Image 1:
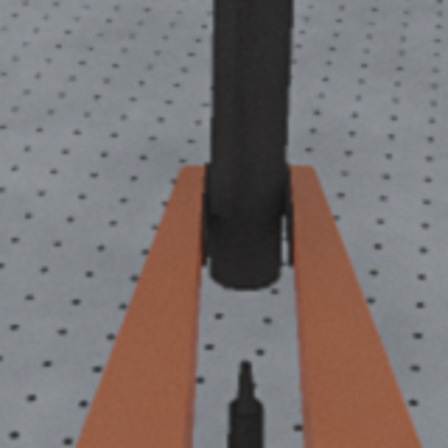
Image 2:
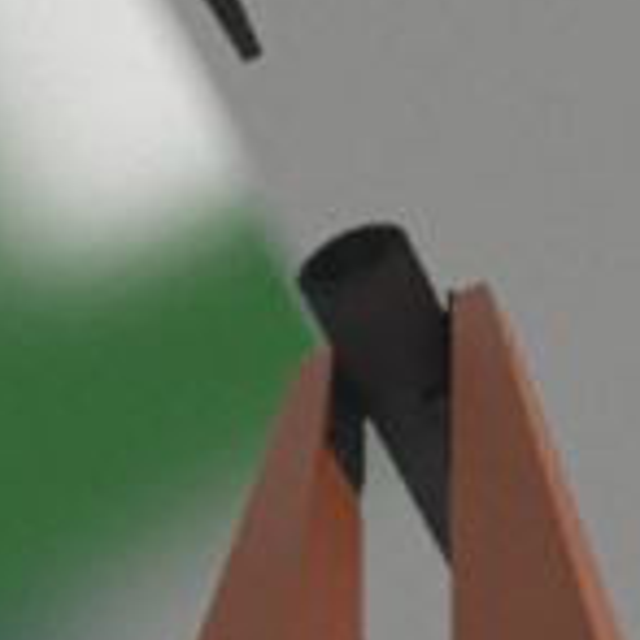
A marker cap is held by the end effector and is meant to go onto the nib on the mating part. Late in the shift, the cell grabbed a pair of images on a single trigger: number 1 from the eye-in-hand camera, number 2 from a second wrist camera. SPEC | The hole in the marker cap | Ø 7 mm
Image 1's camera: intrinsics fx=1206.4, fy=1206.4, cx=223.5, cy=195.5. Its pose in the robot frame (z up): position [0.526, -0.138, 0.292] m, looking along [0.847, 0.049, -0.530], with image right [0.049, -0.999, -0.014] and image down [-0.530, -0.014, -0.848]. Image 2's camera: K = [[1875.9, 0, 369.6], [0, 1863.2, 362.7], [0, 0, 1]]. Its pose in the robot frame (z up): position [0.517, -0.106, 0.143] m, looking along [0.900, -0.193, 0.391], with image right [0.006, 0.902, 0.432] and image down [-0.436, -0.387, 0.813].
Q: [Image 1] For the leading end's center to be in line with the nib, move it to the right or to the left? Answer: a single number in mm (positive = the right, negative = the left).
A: 0.0
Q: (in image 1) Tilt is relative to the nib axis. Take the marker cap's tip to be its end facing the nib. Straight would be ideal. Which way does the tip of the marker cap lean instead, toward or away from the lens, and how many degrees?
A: Toward the lens, 5.9°
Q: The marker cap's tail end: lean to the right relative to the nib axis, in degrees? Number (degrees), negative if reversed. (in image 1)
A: +1.9
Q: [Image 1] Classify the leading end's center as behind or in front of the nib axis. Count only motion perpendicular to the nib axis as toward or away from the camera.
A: In front
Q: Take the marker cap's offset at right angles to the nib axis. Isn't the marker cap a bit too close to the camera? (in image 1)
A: Yes
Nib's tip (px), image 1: x=245, y=364
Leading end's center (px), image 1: x=244, y=274
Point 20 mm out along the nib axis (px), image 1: x=244, y=251
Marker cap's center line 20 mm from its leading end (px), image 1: x=249, y=140
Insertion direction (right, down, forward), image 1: [0.01, 0.85, 0.53]
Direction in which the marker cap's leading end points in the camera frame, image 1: [-0.02, 0.90, 0.44]
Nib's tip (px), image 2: x=253, y=57
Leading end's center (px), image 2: x=350, y=255
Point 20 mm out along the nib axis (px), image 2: x=362, y=265
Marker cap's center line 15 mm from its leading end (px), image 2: x=421, y=394
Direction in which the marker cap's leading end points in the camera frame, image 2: [-0.40, -0.77, -0.49]
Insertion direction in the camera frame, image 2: [-0.43, -0.81, -0.39]
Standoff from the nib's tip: 17.9 mm
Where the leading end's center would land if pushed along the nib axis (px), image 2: x=250, y=66
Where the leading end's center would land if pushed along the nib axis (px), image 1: x=245, y=374
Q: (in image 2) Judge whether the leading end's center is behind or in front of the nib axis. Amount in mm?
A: 2.3 mm in front
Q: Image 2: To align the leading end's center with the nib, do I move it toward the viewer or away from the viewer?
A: Away
